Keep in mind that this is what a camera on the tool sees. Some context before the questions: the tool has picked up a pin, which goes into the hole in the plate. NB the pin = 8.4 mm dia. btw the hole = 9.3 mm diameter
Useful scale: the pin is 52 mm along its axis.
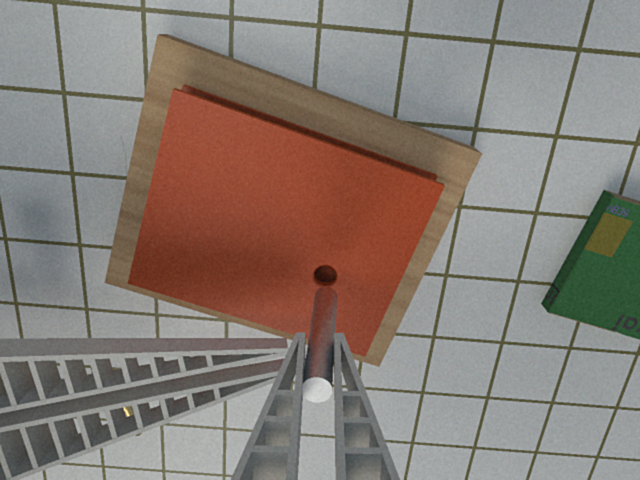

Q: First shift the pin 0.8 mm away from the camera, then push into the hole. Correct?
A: No. Tilt the pin's tail end 3° right, pivoting on its leading end. Then make that move, and slide it straight in.
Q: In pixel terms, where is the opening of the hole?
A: (325, 276)
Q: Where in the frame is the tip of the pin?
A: (325, 296)
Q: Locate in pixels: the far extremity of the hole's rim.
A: (325, 286)
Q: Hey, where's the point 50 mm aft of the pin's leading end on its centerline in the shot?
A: (317, 384)
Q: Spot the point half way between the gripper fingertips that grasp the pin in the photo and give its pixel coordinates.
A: (319, 344)
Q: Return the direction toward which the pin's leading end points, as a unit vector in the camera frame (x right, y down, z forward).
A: [0.06, -0.38, 0.92]
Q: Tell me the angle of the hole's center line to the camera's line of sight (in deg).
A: 27°
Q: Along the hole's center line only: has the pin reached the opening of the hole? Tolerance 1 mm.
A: No
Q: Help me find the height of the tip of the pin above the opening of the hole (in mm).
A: 18.0 mm
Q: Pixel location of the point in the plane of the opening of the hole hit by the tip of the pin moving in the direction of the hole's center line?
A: (326, 274)
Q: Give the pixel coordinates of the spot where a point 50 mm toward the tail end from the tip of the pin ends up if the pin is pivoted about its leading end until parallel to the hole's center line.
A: (325, 384)
